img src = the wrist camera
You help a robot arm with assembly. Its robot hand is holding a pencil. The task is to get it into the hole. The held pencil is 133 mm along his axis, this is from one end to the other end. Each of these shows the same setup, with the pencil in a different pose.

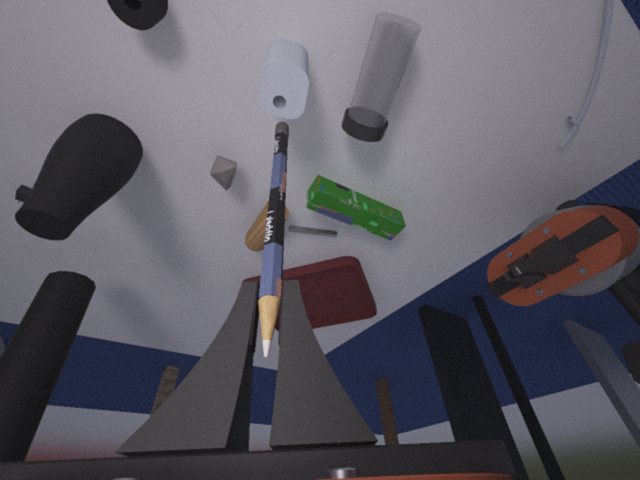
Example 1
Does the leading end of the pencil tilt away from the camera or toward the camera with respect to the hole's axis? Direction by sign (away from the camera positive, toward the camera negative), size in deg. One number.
4

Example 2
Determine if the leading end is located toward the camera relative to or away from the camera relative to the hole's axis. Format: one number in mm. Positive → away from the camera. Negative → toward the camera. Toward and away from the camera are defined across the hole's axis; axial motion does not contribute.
0.5

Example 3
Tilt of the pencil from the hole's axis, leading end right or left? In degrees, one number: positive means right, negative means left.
0

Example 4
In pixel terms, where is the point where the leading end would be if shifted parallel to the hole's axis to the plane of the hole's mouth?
(284, 103)

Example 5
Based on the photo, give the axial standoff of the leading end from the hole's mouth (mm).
30.0 mm

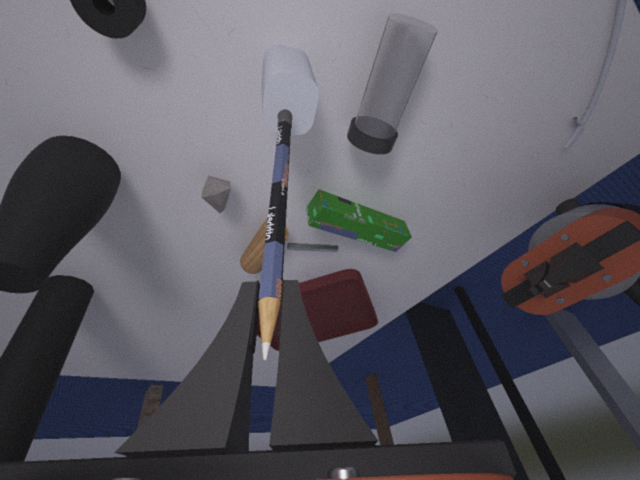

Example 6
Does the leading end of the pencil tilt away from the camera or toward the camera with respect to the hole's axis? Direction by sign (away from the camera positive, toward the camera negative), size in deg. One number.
0

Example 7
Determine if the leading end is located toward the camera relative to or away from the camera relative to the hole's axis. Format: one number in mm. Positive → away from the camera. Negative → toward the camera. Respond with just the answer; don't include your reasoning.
-1.2

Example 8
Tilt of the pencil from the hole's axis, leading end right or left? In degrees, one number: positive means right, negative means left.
6

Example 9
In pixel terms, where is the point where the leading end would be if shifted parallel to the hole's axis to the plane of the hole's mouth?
(285, 114)

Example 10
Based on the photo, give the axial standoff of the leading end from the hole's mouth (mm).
0.4 mm

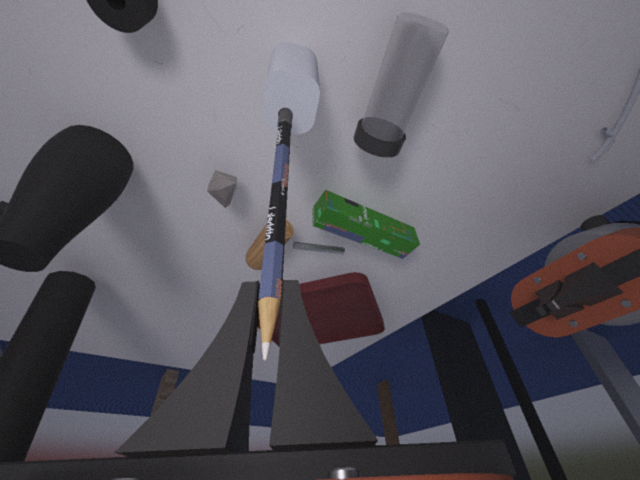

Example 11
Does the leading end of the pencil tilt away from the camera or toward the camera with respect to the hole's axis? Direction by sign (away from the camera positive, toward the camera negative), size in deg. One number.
0

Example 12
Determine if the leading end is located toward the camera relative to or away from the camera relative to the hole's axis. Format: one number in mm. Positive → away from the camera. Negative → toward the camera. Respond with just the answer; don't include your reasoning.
0.0

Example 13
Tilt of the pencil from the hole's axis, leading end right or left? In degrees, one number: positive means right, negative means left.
0

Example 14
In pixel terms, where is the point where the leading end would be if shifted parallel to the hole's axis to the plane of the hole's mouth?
(285, 115)

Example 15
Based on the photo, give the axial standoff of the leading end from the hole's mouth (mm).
0.2 mm
